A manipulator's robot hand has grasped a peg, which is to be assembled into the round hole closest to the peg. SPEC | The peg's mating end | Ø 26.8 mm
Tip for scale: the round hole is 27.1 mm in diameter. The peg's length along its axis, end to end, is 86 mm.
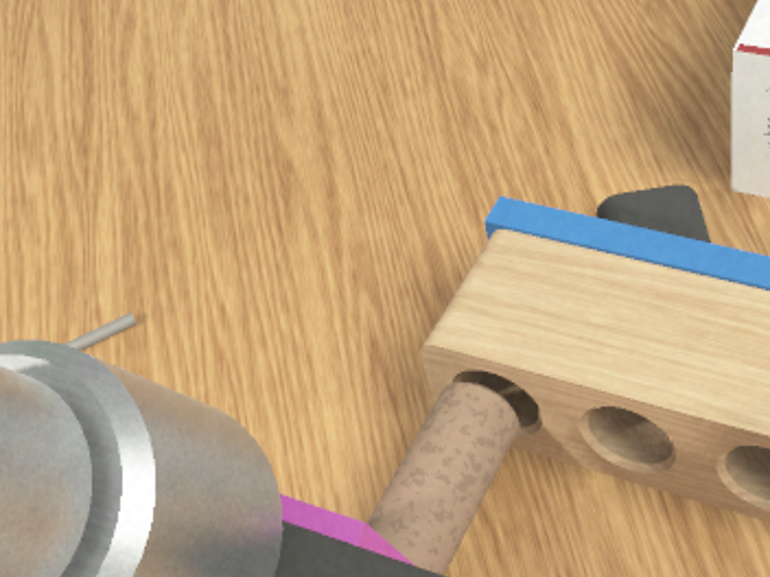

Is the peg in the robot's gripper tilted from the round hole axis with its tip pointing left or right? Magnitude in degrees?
1° left
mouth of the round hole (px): (496, 403)
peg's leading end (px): (482, 406)
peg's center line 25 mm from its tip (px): (448, 469)
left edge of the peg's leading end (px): (450, 389)
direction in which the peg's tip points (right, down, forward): [0.38, -0.73, 0.56]
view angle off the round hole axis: 59°
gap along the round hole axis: 2 mm
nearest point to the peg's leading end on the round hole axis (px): (494, 408)
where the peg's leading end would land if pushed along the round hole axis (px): (484, 402)
